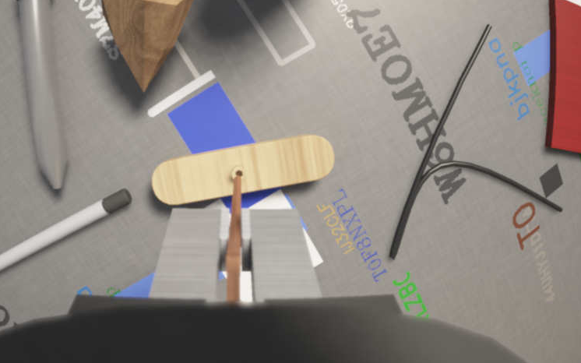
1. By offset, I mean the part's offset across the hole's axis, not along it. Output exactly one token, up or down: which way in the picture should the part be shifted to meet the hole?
down
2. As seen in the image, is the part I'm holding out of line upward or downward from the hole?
upward
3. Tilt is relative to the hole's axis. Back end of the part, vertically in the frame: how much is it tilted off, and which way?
3°, down
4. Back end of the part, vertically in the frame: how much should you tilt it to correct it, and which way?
3°, up
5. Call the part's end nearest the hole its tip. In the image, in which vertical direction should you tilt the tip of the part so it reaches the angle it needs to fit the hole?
Down
